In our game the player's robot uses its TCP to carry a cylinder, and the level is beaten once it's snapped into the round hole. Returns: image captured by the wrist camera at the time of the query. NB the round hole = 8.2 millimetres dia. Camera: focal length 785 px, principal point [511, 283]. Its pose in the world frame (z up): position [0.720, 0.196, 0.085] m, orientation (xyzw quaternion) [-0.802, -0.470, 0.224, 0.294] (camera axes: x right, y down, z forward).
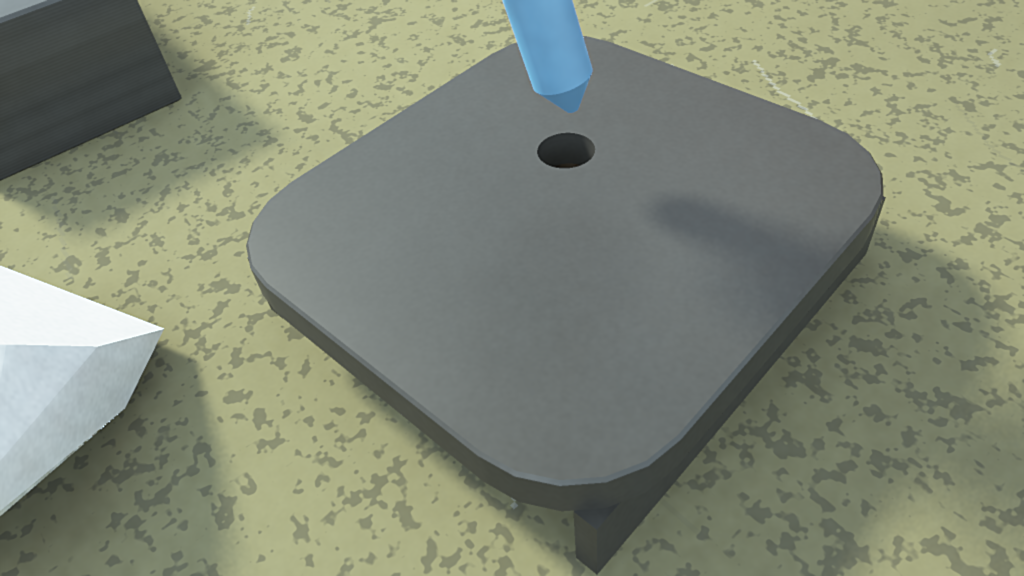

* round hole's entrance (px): [566, 150]
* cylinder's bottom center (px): [572, 109]
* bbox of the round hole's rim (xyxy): [537, 132, 595, 168]
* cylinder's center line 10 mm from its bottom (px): [549, 37]
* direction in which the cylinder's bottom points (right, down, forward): [0.32, 0.72, 0.62]
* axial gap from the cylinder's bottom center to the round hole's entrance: 11 mm
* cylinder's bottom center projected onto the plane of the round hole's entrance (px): [574, 177]
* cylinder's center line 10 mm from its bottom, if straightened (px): [570, 37]
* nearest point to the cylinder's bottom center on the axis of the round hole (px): [563, 83]
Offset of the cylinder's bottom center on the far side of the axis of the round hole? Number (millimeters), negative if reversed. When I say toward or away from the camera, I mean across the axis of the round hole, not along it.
-6
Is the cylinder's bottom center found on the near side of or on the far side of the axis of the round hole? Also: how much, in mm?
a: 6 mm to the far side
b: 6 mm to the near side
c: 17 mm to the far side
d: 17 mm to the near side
b
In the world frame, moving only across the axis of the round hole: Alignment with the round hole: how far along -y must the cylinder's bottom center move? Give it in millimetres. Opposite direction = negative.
-2
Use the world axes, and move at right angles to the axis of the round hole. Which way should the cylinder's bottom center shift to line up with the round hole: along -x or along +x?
-x
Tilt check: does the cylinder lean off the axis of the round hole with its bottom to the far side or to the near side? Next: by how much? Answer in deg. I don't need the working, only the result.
near side, 5.6°
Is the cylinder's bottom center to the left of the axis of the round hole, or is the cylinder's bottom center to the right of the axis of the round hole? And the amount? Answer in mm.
right, 1 mm
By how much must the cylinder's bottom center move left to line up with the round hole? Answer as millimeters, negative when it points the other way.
1
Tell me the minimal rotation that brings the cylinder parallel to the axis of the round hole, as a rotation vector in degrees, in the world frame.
[-10, 12, 0]
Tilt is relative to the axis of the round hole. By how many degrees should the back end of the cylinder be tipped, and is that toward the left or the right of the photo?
14.3°, toward the right.
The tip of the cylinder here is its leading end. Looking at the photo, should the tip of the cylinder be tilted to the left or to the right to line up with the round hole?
To the left.
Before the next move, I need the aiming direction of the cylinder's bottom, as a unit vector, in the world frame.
[0.20, 0.17, -0.96]
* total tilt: 15.3°
